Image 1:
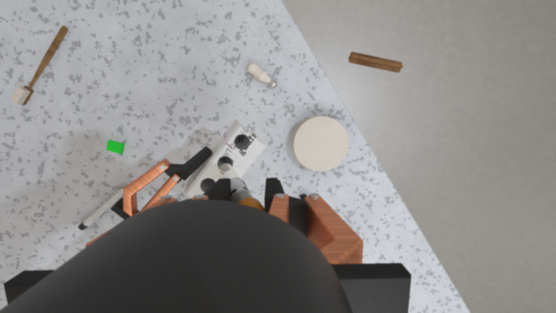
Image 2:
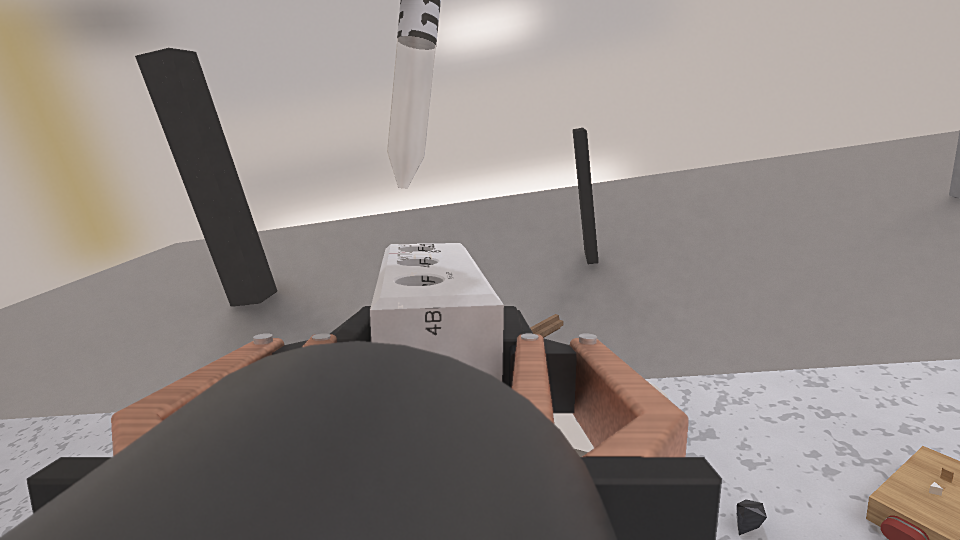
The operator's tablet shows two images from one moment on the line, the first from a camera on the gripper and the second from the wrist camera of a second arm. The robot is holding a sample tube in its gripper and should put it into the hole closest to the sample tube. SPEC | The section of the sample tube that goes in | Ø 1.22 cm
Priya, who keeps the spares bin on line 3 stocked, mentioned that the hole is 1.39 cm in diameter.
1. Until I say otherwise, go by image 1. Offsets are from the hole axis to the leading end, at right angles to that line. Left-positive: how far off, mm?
2.6 mm
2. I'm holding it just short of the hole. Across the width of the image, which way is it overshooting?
To the left.
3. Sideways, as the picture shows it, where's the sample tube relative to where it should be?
Too far left
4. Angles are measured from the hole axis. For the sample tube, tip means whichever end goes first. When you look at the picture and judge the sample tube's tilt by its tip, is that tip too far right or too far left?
The tip is too far left.
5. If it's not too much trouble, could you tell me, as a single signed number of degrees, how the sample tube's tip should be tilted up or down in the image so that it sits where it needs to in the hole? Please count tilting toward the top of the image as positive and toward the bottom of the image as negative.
-3°
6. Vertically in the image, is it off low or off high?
High
